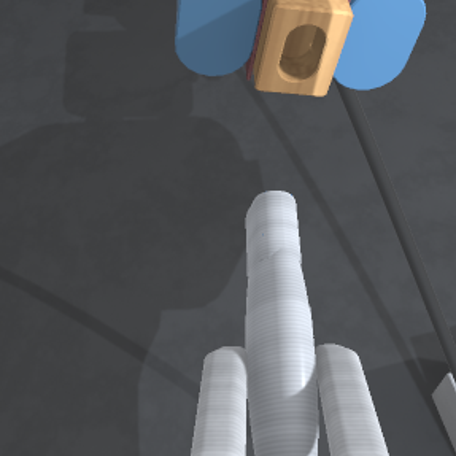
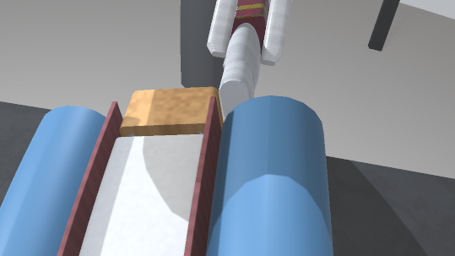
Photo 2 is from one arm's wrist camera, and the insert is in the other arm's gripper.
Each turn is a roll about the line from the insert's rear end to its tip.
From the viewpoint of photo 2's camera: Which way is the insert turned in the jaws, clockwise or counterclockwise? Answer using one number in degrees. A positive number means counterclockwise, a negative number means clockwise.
17
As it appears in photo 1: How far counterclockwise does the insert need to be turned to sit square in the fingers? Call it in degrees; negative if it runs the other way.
17
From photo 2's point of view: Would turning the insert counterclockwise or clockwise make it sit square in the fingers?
clockwise
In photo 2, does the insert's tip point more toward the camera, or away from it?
toward
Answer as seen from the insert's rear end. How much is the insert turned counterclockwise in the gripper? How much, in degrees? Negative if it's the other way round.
-17
